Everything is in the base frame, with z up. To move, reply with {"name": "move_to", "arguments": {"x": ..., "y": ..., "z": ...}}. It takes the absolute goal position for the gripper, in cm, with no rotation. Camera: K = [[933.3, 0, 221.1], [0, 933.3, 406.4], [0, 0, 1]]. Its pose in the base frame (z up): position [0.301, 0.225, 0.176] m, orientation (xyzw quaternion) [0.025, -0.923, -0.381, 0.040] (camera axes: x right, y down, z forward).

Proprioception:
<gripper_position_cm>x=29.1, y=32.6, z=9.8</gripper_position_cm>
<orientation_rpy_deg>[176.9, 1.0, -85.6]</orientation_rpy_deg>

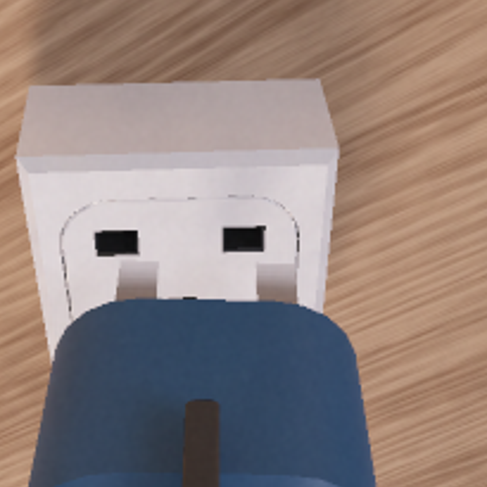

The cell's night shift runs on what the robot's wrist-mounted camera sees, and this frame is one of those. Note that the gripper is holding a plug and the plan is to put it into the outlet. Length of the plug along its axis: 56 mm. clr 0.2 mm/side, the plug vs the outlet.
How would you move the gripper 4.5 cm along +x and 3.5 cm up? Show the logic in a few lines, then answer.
Now at x=29.1, y=32.6, z=9.8
Move by x=4.5, y=0.0, z=3.5
x: 29.1 + 4.5 = 33.6
y: 32.6 + 0.0 = 32.6
z: 9.8 + 3.5 = 13.3
Final answer: {"name": "move_to", "arguments": {"x": 33.6, "y": 32.6, "z": 13.3}}
